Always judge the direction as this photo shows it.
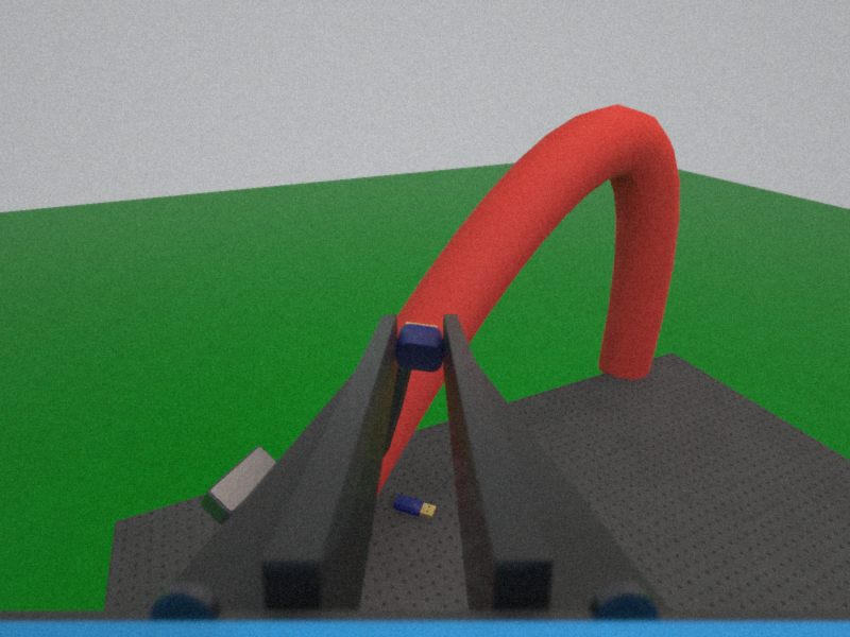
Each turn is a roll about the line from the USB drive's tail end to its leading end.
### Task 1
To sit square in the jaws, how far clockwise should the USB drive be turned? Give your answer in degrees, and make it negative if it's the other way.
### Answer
-8
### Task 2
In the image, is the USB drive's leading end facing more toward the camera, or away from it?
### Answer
Away
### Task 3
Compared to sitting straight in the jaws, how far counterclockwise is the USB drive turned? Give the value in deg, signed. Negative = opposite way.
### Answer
-8
